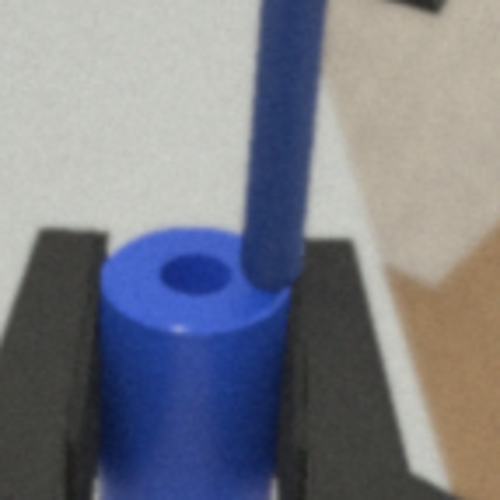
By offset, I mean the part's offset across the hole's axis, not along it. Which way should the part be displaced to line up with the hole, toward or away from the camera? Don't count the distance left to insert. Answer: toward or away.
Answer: away
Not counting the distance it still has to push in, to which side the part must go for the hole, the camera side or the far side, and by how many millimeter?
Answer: To the far side, 1.7 mm.
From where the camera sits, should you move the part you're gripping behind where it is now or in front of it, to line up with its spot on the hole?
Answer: Behind
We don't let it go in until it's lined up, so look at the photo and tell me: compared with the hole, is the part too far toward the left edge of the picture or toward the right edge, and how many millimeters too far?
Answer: Toward the right edge, 6.5 mm
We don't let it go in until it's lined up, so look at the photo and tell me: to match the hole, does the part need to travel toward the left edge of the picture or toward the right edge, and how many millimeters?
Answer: Toward the left edge, 6.5 mm
